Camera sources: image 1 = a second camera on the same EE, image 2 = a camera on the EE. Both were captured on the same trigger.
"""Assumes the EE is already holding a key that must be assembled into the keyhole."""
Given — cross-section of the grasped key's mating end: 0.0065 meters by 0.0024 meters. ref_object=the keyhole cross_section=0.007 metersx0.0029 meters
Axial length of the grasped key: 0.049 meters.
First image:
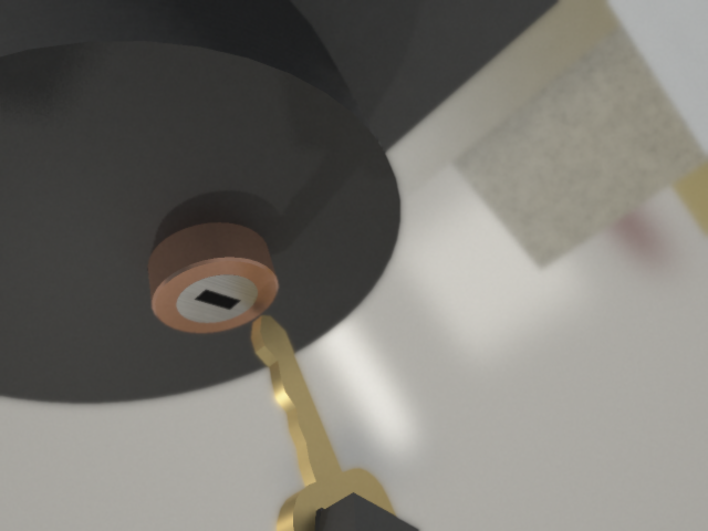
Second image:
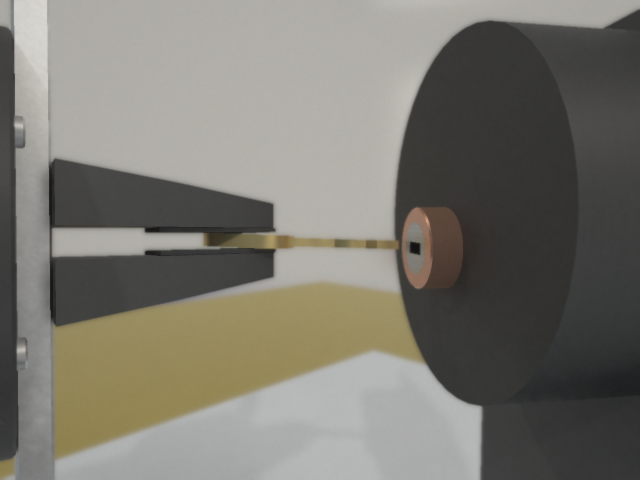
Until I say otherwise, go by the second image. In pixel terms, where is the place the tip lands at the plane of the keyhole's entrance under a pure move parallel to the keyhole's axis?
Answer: (402, 244)
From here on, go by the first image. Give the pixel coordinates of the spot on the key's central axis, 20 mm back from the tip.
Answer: (305, 431)
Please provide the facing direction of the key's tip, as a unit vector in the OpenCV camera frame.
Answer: [-0.41, -0.82, 0.40]
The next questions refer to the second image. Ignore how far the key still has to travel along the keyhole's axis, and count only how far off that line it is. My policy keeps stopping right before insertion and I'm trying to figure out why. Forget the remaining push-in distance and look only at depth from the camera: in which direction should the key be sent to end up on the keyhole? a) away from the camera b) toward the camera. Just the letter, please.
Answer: b
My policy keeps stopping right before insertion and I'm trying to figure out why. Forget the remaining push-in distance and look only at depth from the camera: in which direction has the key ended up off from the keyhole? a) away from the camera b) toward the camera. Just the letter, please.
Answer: a
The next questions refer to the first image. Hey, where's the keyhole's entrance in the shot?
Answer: (218, 299)
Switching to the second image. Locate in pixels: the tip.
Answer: (397, 244)
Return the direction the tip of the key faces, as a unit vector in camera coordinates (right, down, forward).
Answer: [1.00, 0.03, -0.04]
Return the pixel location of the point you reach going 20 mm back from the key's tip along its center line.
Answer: (320, 242)
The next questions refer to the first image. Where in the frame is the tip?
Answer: (261, 319)
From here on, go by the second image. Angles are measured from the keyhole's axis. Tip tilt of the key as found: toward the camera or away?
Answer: As found, the tip is tilted 11.0° toward the camera.
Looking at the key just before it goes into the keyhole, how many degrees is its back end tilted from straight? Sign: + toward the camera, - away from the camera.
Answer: -11.0°
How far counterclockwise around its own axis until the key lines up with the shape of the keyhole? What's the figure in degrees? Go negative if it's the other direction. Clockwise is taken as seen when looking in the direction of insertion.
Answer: -3.3
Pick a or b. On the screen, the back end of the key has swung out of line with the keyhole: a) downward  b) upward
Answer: b
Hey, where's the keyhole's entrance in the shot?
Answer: (415, 248)
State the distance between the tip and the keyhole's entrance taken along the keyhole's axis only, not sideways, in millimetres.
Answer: 1.3
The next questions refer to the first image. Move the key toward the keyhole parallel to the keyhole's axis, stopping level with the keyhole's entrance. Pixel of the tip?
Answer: (259, 313)
